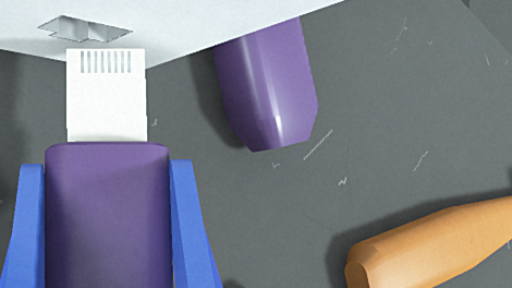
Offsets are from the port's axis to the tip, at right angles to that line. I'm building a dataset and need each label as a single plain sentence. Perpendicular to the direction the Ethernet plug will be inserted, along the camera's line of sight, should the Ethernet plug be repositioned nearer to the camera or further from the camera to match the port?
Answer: It should be repositioned nearer to the camera.
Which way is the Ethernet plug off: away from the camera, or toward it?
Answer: away
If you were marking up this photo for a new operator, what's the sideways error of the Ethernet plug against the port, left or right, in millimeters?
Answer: Right, 3 mm
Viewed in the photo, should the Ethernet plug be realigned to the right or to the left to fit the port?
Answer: Left
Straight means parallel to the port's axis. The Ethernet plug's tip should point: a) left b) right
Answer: b
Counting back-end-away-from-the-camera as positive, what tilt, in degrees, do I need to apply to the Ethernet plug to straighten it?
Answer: 3.9 degrees
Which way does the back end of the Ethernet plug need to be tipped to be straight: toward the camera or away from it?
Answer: The back end needs to be tipped away from the camera.
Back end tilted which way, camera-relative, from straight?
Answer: Toward the camera.
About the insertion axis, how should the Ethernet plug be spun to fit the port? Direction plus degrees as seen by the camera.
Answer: CW 31.4°
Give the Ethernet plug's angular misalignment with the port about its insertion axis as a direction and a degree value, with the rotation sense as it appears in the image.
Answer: anticlockwise 31.4 deg
